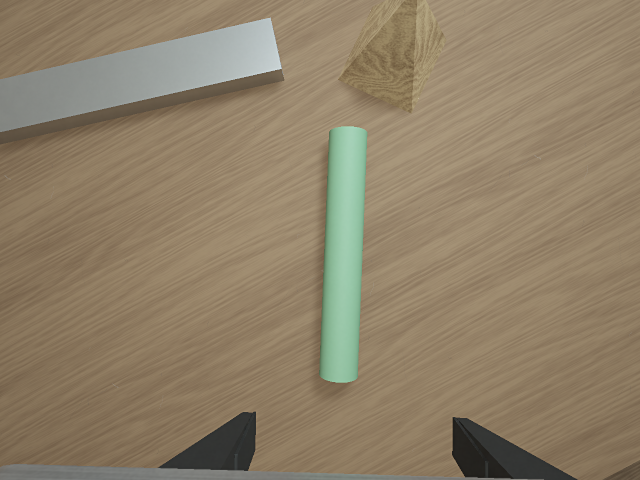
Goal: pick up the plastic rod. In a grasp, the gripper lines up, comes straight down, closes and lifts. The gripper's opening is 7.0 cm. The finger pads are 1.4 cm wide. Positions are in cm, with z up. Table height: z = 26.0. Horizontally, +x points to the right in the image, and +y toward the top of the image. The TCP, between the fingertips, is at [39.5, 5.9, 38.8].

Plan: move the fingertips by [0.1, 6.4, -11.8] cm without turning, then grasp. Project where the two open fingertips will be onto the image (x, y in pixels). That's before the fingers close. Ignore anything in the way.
[292, 249] and [393, 251]

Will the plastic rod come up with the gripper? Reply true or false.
true

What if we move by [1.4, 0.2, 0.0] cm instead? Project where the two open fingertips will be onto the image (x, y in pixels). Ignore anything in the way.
[294, 425] and [491, 430]

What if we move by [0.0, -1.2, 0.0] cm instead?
[255, 464] and [452, 469]

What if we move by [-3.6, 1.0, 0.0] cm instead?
[157, 402] and [350, 407]

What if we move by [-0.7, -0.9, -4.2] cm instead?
[258, 403] and [404, 406]

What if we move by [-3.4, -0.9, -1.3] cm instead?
[178, 436] and [354, 441]

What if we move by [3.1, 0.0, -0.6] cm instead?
[341, 423] and [530, 428]

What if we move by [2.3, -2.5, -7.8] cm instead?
[323, 403] and [444, 406]

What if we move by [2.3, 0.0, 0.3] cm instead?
[320, 435] and [523, 441]
